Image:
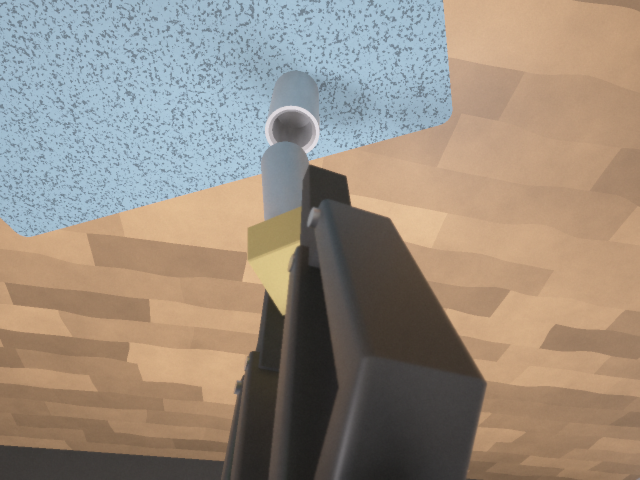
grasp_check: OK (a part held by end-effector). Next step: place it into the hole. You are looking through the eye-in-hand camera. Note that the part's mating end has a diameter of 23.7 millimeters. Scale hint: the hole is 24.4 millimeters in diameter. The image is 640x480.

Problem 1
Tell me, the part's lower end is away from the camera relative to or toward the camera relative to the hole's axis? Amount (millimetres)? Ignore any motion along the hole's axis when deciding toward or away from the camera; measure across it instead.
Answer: Toward, 5.2 mm
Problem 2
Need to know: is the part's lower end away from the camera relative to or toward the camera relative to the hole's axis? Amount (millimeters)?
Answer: Toward, 5.2 mm
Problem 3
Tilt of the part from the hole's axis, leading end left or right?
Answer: Left
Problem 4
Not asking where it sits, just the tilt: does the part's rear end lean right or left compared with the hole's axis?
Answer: Right
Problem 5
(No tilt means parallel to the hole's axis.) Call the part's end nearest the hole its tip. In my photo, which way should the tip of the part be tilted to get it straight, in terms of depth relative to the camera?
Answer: Toward the camera
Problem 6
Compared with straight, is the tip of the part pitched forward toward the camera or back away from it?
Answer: The tip is pitched back away from the camera.
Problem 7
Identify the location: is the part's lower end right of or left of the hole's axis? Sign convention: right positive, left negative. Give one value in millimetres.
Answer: -2.3
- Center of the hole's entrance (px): x=292, y=132
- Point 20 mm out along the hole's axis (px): x=290, y=148
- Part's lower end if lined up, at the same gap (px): x=288, y=172
